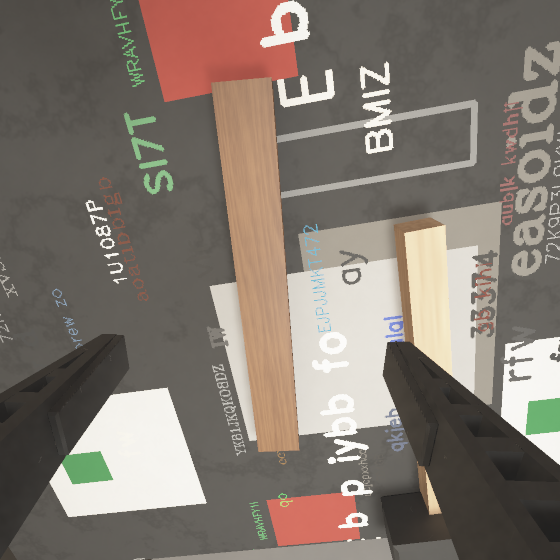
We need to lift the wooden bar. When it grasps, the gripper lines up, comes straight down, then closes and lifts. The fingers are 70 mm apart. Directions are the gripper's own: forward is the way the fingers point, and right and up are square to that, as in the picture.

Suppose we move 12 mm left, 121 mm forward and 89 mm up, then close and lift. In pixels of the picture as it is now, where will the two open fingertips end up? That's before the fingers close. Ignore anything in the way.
(181, 66) and (321, 68)

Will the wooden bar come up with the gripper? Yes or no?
No

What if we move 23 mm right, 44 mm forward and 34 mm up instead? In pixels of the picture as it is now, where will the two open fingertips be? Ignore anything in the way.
(231, 202) and (429, 206)

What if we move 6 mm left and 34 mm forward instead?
(149, 300) and (343, 305)

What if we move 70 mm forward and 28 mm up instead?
(187, 205) and (351, 208)

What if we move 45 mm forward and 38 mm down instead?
(183, 370) and (347, 375)

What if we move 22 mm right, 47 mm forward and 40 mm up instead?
(229, 184) and (428, 187)

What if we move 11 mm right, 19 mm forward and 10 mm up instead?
(184, 292) and (409, 297)

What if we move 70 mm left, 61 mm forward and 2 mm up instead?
(26, 266) and (186, 269)

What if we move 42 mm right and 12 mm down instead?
(278, 392) and (527, 399)
